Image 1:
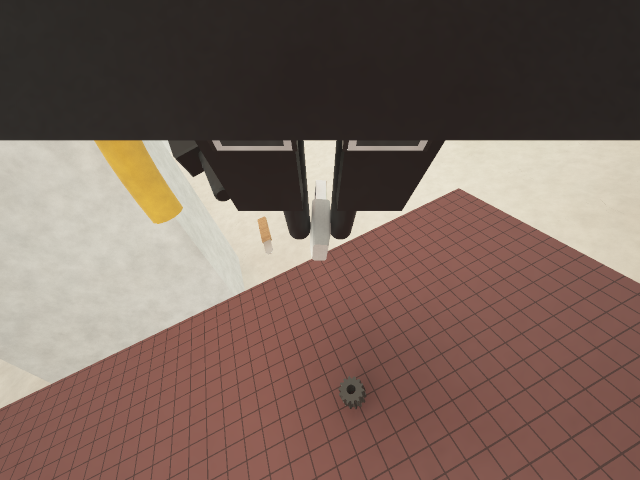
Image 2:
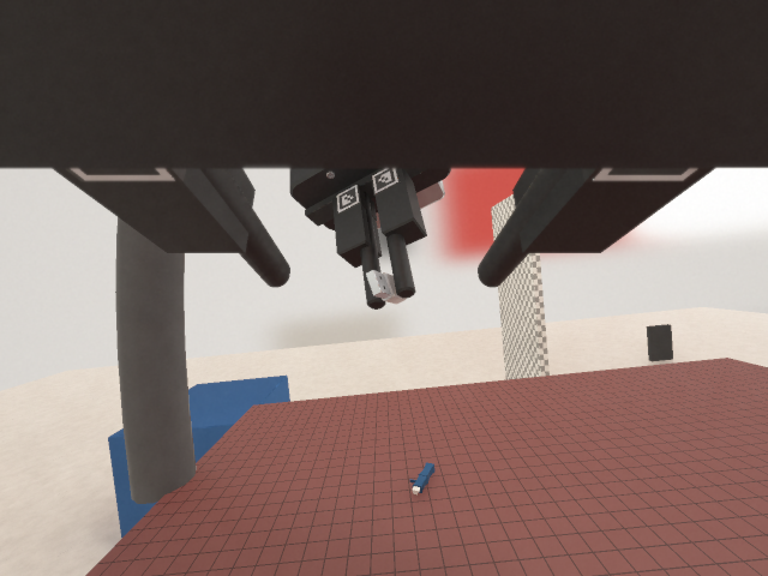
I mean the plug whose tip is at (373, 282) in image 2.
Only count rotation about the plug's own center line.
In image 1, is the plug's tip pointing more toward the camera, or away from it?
Away
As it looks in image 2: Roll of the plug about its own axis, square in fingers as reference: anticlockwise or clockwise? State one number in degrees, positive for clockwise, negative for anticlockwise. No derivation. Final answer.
-5
